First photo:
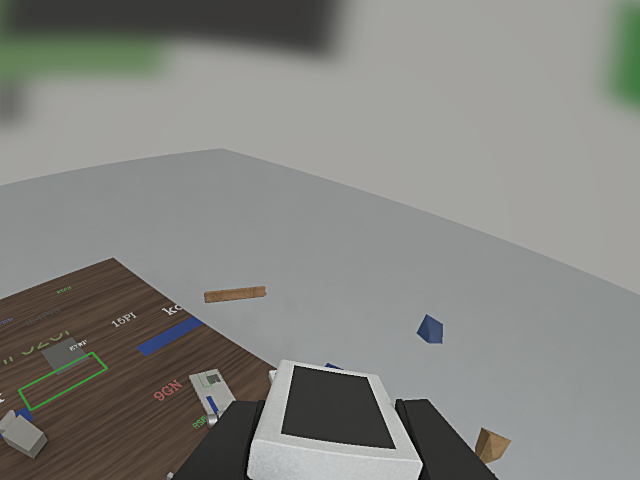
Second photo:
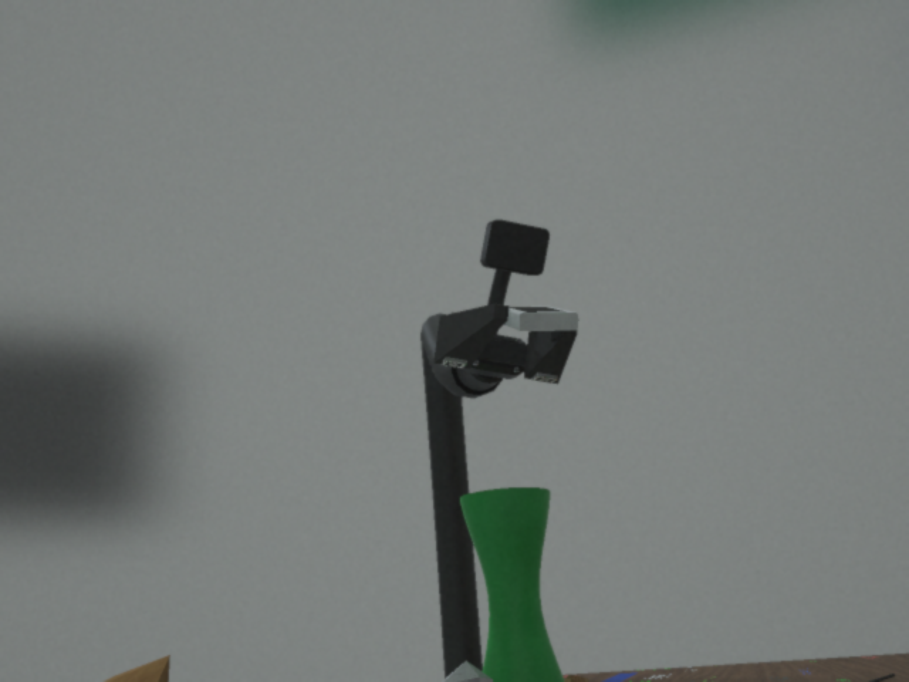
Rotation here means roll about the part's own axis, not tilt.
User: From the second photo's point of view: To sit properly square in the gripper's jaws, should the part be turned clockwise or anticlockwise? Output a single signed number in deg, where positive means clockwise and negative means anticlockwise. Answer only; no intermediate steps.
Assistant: 11
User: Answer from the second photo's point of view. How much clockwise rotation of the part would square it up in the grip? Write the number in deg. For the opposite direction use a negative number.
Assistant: 11
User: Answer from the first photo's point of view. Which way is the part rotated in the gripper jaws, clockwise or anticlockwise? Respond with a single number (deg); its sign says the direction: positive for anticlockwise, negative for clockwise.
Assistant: -11
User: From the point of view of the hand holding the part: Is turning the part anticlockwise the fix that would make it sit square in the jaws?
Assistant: yes
